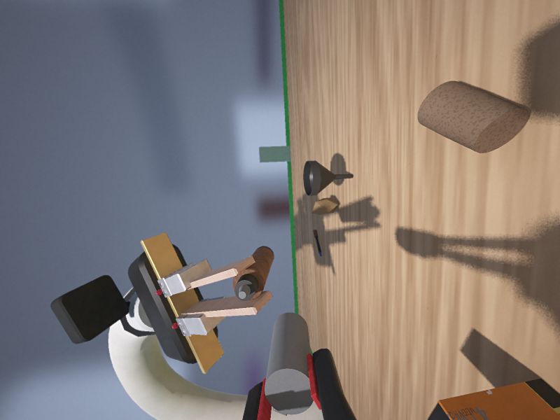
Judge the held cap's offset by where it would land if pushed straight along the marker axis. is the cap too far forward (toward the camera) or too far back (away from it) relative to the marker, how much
too far back, 7.6 mm

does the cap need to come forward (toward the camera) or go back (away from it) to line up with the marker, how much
forward, 7.6 mm

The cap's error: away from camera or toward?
Away from the camera.

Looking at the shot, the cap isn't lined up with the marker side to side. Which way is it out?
Right

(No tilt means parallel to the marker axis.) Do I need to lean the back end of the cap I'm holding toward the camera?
Yes.

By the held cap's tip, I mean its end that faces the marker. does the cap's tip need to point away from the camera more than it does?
yes

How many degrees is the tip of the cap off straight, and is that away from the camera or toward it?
6°, toward the camera
